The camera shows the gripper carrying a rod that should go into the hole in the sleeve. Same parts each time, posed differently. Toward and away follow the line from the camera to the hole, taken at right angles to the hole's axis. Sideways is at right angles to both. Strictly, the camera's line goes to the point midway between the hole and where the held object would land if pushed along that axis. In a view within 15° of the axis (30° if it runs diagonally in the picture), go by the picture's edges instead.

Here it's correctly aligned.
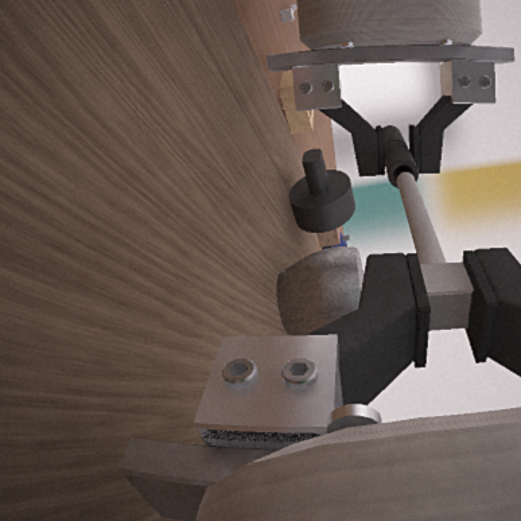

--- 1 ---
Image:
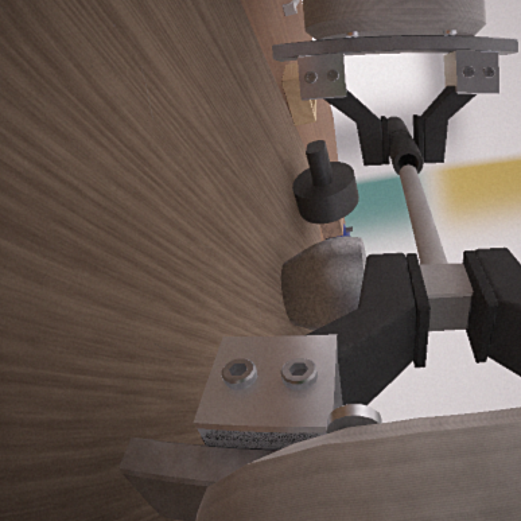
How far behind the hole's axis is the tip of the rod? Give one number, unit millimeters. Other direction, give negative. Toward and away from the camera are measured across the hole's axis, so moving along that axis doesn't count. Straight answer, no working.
0.4
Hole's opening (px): [408, 163]
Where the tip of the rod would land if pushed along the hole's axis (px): [405, 165]

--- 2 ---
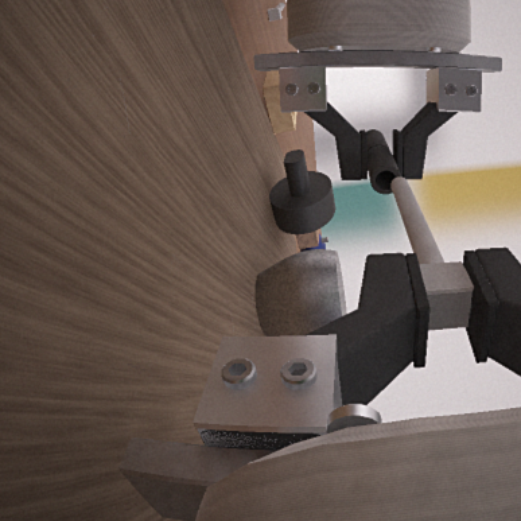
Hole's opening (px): [386, 180]
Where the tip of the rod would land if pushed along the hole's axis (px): [397, 179]

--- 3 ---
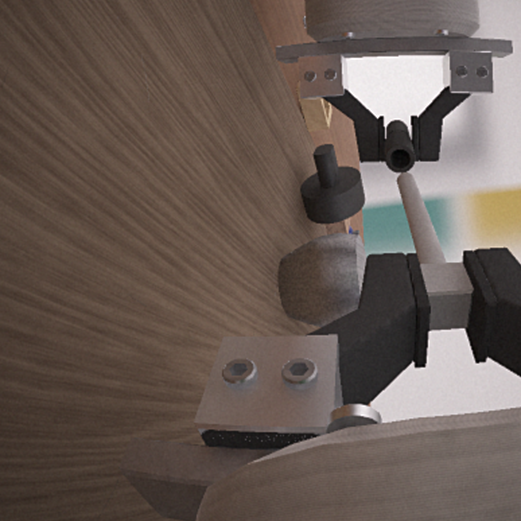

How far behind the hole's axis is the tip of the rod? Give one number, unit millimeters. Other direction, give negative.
4.6
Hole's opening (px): [400, 158]
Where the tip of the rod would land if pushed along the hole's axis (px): [404, 170]

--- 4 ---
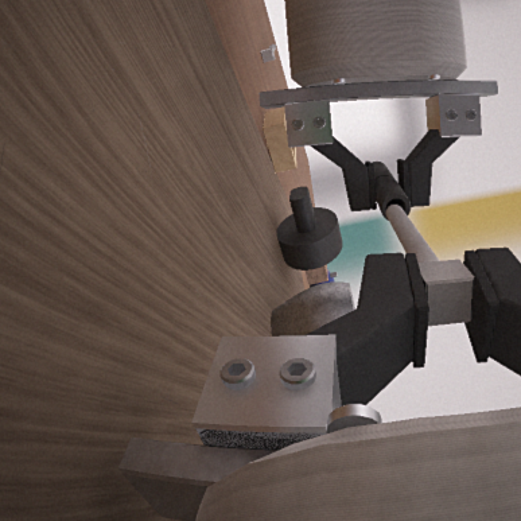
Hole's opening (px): [396, 208]
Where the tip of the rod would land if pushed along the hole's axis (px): [392, 208]

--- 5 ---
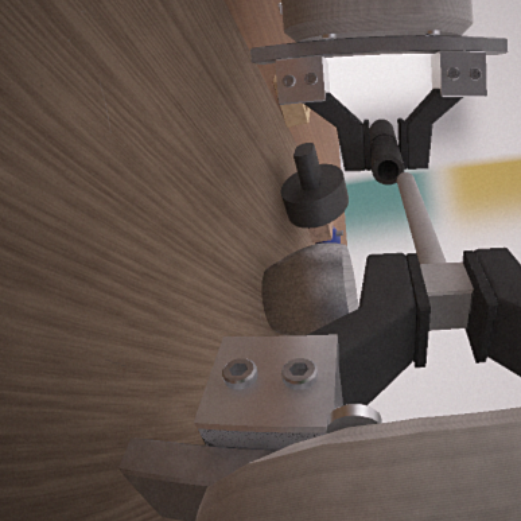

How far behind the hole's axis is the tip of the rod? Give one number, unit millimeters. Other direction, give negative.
4.3
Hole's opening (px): [388, 170]
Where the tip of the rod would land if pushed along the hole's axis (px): [404, 178]

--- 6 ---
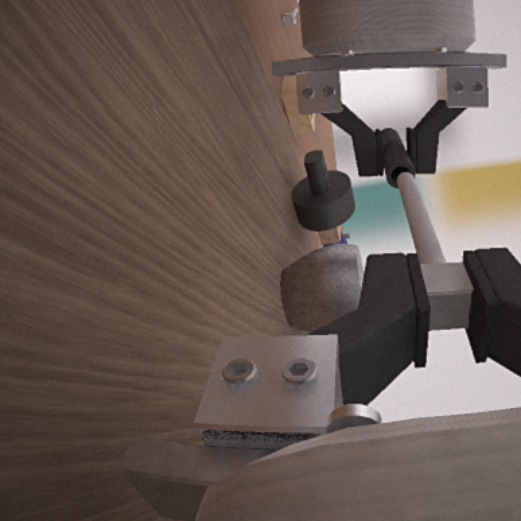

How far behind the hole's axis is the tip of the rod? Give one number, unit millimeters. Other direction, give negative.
-2.9
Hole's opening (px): [400, 175]
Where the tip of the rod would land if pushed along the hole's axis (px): [401, 167]

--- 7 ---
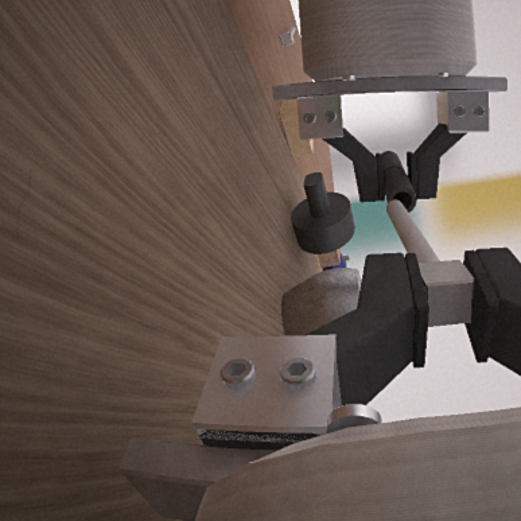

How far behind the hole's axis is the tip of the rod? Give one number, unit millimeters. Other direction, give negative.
-2.7
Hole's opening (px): [402, 201]
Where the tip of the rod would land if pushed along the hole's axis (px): [391, 197]
